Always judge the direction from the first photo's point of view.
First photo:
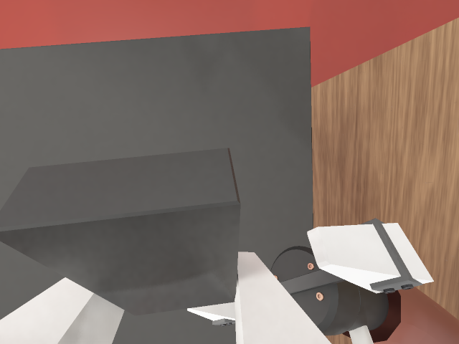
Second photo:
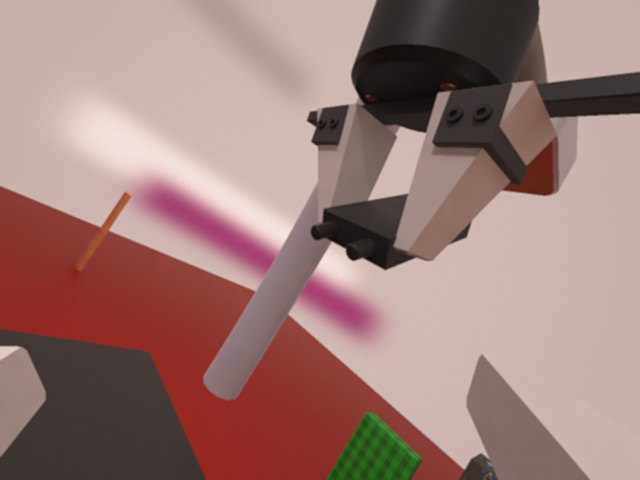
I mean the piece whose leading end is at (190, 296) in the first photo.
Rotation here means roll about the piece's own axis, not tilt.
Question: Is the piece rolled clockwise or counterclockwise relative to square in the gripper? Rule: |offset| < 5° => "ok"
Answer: counterclockwise
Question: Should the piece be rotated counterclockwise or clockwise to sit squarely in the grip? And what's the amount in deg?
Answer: 7° clockwise
